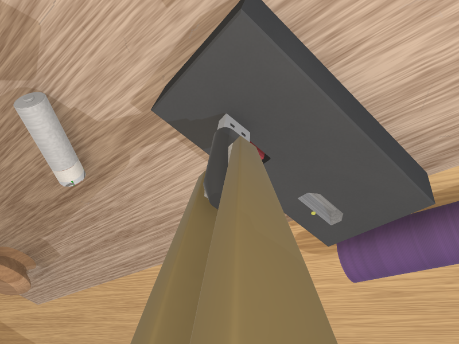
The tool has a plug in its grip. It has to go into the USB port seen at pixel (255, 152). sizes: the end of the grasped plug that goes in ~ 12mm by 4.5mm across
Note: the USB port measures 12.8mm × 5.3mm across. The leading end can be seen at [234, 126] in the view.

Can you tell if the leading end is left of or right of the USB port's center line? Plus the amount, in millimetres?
left, 10 mm
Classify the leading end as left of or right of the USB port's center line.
left
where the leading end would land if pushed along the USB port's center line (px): [235, 124]
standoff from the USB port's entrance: 2 mm
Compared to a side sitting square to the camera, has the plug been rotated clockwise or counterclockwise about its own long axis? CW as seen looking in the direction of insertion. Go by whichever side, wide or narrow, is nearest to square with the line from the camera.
clockwise
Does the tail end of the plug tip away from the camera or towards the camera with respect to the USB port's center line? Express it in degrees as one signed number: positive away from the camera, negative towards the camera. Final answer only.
-11
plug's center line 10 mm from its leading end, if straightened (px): [229, 143]
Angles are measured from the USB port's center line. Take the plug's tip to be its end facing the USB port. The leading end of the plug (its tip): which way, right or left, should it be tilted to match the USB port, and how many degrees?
Right, 5°
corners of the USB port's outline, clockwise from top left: [239, 146], [248, 139], [271, 158], [262, 164]
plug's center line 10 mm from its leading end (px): [233, 139]
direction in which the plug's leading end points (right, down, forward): [0.07, -0.57, 0.82]
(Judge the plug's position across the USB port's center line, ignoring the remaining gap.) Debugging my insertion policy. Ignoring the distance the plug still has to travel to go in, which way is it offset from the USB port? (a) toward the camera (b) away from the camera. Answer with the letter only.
a
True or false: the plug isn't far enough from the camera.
True
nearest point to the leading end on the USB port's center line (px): [254, 155]
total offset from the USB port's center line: 15 mm
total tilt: 12°
